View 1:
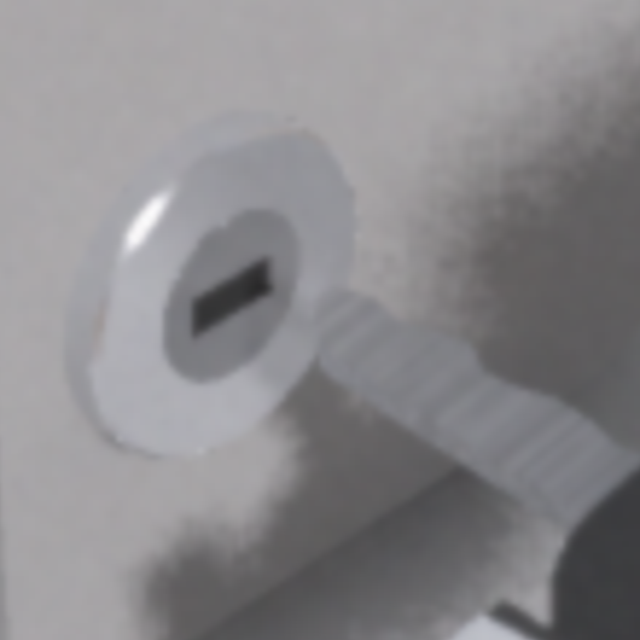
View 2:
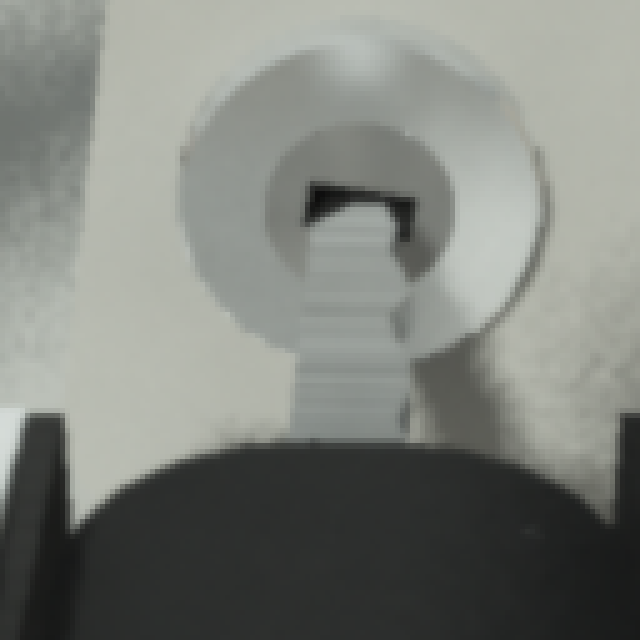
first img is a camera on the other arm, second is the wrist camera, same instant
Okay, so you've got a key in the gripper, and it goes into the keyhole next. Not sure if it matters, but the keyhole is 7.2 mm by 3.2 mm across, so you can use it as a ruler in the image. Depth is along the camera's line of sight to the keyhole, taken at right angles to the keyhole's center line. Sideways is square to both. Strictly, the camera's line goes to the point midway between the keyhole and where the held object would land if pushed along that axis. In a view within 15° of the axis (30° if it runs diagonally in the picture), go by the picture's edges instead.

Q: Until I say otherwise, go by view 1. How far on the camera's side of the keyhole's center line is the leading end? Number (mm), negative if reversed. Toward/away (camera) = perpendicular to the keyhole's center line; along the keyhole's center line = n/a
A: 2.9

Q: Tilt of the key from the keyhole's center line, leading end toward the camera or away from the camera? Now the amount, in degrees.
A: away, 1°

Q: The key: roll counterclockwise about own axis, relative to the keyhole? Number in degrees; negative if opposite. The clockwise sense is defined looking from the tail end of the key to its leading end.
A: 9

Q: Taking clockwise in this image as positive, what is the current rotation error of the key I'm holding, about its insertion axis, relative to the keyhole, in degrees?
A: -9°
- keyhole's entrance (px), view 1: [231, 295]
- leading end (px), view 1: [326, 308]
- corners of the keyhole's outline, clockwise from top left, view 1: [191, 299], [270, 253], [271, 291], [192, 338]
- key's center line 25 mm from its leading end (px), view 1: [591, 479]
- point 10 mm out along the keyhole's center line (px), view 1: [332, 358]
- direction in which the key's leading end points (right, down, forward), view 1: [-0.70, -0.27, 0.66]
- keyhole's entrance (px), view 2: [359, 211]
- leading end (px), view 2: [368, 224]
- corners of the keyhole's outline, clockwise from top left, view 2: [309, 181], [418, 198], [409, 241], [302, 225]
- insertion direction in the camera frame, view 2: [0.00, -0.51, 0.86]
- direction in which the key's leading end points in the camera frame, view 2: [0.03, -0.50, 0.86]
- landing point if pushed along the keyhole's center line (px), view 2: [368, 157]
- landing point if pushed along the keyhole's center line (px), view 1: [229, 248]

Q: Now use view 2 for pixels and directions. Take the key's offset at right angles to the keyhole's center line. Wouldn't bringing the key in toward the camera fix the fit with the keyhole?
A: No

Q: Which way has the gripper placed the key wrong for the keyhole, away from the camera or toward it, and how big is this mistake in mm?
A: Toward the camera, 3.9 mm.
